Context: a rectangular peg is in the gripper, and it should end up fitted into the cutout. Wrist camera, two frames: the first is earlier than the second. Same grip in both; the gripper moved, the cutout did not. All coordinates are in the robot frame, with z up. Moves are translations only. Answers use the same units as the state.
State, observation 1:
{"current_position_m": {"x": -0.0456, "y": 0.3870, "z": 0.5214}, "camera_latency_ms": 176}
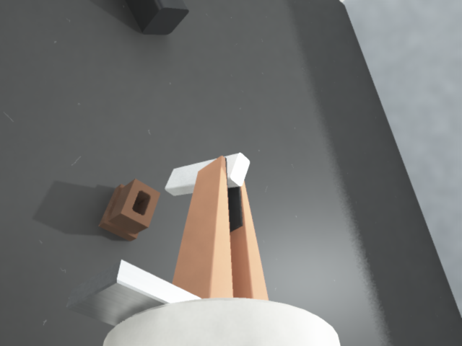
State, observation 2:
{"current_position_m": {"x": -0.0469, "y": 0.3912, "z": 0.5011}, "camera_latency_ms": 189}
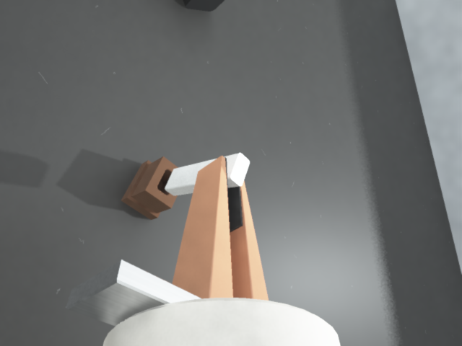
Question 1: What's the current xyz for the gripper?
{"x": -0.0469, "y": 0.3912, "z": 0.5011}
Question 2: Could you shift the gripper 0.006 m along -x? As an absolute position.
{"x": -0.0529, "y": 0.3912, "z": 0.5011}
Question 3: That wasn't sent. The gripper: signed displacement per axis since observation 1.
{"x": -0.0013, "y": 0.0042, "z": -0.0203}
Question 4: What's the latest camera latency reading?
189 ms
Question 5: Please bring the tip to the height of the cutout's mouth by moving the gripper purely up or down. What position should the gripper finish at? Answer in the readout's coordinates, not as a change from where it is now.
{"x": -0.0469, "y": 0.3912, "z": 0.4878}
